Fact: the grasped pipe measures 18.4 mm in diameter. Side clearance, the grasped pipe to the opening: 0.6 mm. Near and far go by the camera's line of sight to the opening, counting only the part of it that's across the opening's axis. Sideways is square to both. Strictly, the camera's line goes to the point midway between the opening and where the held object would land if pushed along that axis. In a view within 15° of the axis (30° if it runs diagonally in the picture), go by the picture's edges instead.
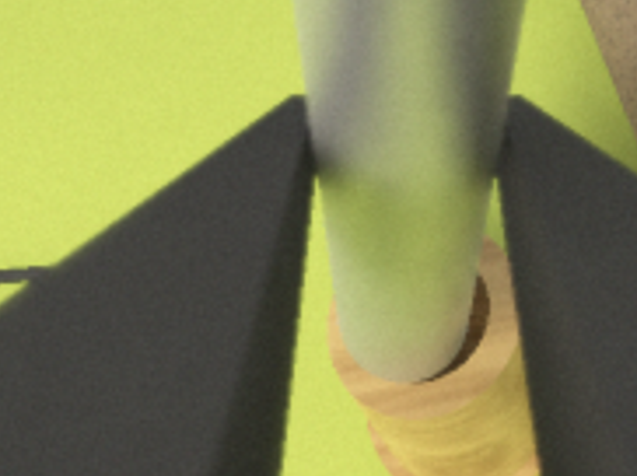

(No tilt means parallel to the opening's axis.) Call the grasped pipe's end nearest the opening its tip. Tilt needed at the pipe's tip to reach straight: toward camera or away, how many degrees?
Toward, 17°
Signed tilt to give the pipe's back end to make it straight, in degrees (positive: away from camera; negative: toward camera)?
+17°
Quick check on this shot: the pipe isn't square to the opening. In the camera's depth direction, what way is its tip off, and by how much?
Away from the camera, 17°
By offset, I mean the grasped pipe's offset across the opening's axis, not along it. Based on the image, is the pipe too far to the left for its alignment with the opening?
Yes
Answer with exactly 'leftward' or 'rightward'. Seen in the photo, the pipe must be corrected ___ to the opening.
rightward
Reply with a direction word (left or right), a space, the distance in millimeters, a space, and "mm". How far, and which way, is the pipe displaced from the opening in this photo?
left 2.3 mm
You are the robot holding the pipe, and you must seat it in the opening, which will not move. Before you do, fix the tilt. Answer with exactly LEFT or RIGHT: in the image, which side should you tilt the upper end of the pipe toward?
LEFT
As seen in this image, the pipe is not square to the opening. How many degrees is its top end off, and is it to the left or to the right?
9 degrees, to the right
